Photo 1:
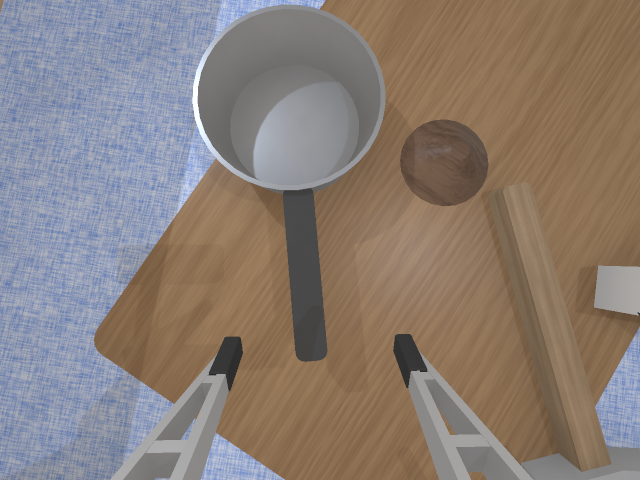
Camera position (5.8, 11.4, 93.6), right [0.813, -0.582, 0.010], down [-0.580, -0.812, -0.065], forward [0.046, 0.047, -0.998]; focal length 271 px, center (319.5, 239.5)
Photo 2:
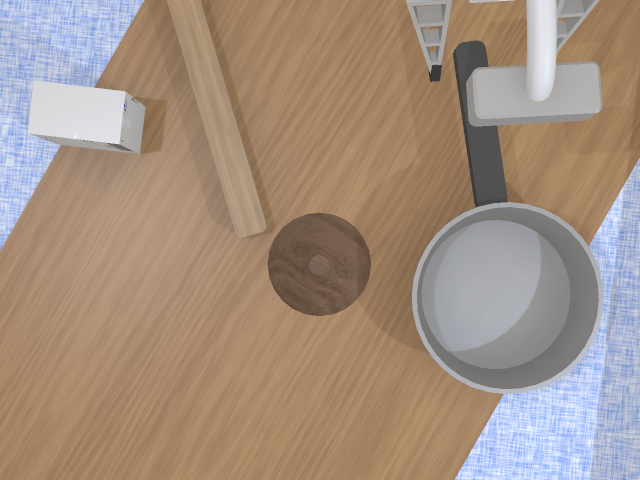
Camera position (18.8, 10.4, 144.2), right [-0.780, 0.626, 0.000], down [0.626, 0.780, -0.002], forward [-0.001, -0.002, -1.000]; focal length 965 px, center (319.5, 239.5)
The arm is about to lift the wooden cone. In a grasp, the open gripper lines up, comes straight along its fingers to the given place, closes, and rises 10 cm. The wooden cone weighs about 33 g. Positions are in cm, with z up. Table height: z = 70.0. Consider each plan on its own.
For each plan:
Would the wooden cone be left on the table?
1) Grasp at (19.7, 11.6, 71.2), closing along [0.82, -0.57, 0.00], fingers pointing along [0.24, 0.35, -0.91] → Yes.
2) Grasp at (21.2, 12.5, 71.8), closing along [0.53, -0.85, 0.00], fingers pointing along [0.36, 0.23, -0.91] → Yes.
